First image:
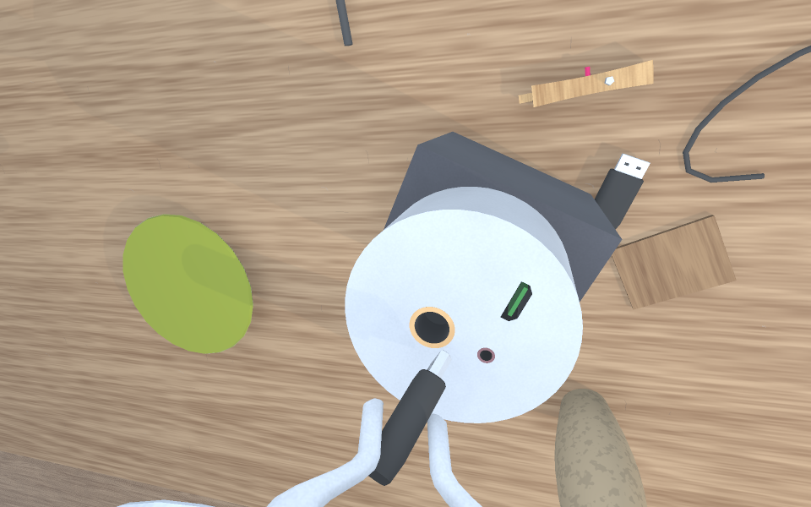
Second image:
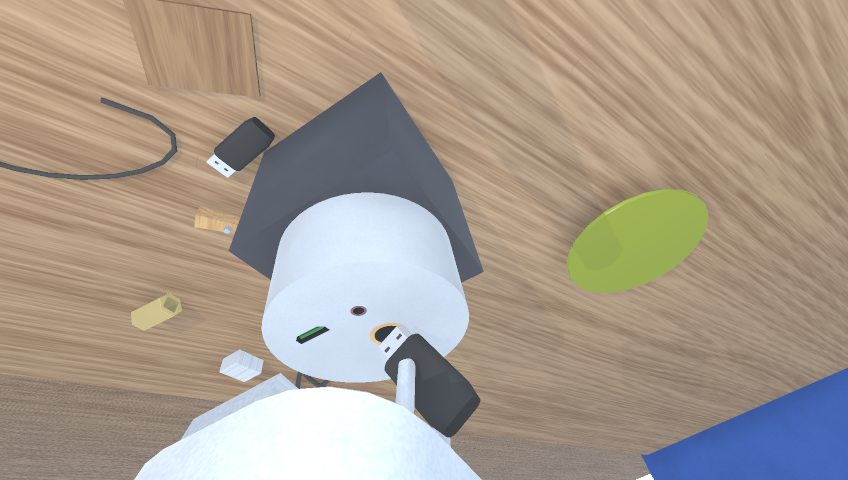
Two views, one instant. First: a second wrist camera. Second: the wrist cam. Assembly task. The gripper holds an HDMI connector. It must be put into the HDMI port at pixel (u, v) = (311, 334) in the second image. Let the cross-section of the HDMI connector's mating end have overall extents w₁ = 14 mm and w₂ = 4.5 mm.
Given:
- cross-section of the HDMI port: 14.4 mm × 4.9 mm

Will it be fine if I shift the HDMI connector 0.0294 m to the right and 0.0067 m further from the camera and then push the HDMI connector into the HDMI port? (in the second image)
No. That move goes the wrong way. Tilt the HDMI connector's tail end 28° to the left and 15° further from the camera, pivoting on its tip. Turn it 3° anticlockwise, as seen from its tail end. Move the HDMI connector 0.0294 m to the left and 0.0067 m further from the camera. Then slide it straight in.
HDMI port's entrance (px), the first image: (517,303)
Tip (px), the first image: (442,359)
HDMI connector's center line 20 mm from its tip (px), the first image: (412,412)
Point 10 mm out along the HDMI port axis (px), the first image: (516,317)
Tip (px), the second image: (389,338)
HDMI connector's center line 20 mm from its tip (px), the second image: (421,373)
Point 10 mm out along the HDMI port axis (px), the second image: (308,357)
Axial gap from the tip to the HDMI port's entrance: 0.0076 m
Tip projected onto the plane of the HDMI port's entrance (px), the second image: (388,321)
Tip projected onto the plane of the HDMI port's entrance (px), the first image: (446,347)
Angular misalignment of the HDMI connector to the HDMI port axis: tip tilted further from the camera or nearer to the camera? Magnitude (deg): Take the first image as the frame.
Nearer, 29°
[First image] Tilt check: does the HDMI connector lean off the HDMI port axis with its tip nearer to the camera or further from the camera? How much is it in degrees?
Nearer, 29°
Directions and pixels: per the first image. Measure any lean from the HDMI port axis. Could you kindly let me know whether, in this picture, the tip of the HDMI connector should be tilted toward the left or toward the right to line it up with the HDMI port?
The tip should be tilted toward the left.
